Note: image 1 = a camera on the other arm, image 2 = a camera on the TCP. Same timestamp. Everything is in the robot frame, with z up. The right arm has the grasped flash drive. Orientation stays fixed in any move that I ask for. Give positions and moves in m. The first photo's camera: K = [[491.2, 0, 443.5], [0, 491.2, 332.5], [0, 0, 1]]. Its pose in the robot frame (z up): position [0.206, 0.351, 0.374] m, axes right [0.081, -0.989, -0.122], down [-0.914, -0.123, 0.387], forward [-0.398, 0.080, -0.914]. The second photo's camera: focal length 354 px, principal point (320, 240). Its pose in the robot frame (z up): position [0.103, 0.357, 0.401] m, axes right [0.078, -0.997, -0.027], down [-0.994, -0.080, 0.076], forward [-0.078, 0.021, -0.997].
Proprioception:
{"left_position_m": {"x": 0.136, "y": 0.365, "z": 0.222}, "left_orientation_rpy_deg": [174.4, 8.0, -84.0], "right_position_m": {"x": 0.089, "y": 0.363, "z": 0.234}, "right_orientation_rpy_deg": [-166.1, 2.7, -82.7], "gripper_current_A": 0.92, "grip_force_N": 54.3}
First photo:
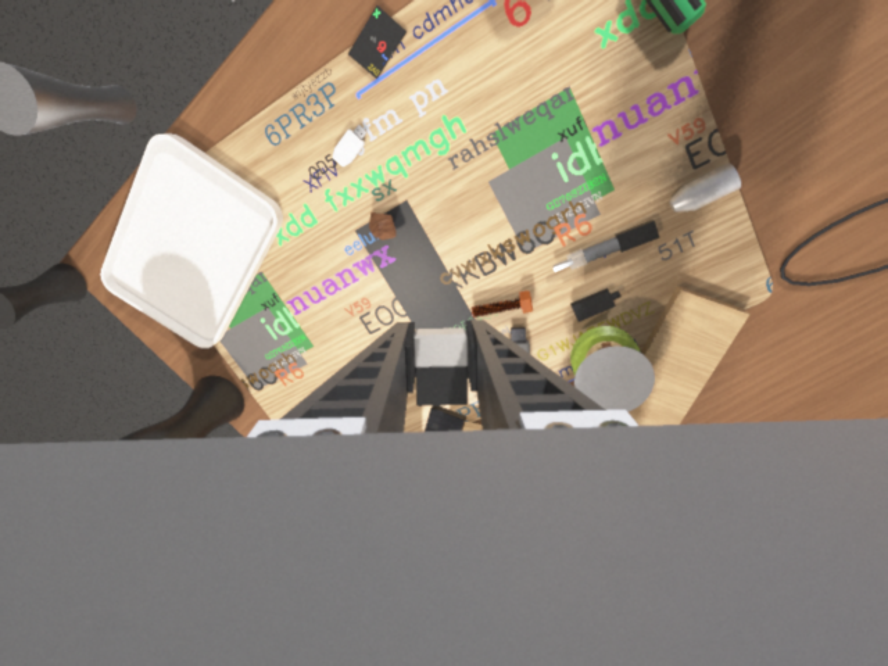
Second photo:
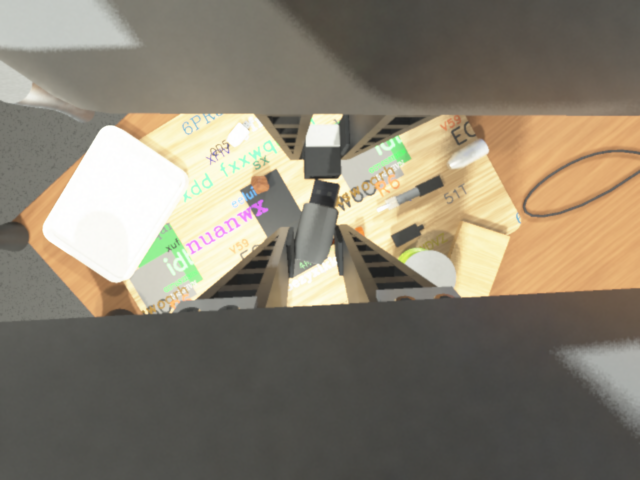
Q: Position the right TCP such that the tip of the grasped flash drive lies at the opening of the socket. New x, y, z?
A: {"x": 0.092, "y": 0.366, "z": 0.232}
